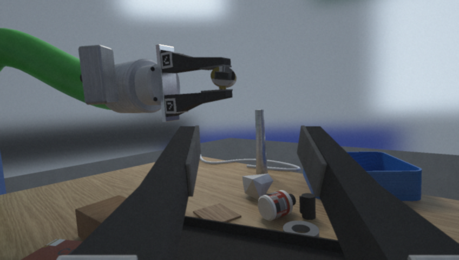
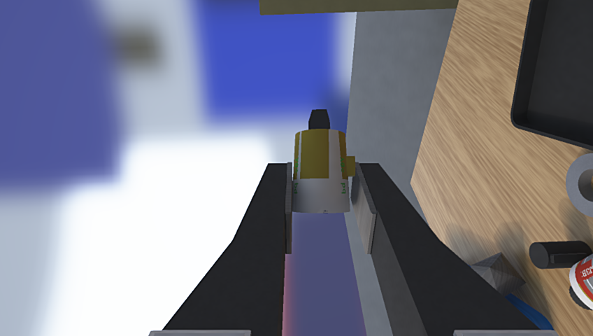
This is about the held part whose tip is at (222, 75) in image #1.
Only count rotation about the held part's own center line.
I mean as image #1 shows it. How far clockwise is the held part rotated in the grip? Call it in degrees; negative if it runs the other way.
+6.9
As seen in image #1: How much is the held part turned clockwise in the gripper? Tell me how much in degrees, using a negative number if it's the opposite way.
+6.9
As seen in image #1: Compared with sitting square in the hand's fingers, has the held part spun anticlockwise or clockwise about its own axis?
Clockwise
